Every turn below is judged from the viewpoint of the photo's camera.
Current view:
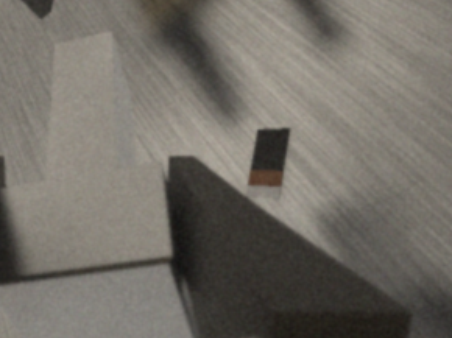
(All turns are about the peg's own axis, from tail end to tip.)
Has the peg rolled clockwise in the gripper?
no
